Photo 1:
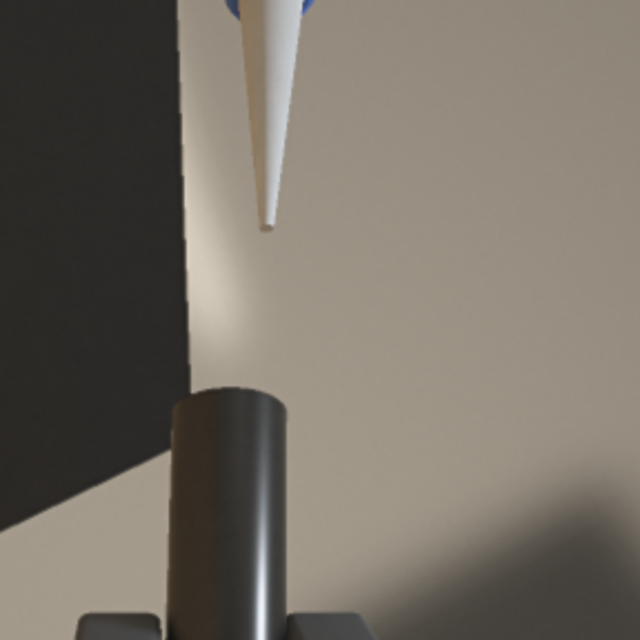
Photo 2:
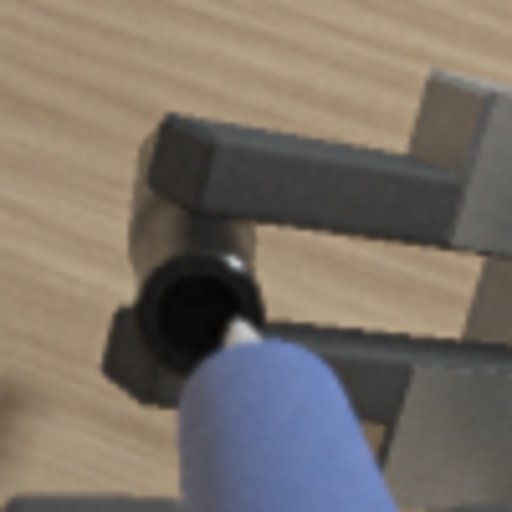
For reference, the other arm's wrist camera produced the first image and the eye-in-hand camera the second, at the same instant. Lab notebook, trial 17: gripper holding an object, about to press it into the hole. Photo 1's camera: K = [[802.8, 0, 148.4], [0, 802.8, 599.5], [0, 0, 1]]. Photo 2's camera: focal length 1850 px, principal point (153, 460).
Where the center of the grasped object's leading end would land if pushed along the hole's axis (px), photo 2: (230, 285)
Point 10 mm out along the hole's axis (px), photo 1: (230, 334)
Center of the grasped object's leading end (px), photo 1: (266, 228)
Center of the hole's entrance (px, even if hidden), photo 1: (229, 410)
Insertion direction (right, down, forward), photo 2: [0.00, -0.27, 0.96]
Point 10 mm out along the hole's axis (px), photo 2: (201, 336)
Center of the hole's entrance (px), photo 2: (199, 316)
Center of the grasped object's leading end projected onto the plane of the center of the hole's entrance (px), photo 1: (264, 404)
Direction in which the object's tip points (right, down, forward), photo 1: [-0.04, 0.98, -0.18]
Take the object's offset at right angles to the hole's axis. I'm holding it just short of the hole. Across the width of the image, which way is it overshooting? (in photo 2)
To the right.
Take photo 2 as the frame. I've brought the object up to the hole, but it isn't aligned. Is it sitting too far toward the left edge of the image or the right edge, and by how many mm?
The right edge, 3.1 mm
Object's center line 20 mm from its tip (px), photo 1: (269, 86)
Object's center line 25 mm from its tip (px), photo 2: (254, 392)
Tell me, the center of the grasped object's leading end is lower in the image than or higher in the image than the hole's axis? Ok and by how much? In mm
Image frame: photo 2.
3.3 mm higher
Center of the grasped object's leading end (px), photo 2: (239, 330)
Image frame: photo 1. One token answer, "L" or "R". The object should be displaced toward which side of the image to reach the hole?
L
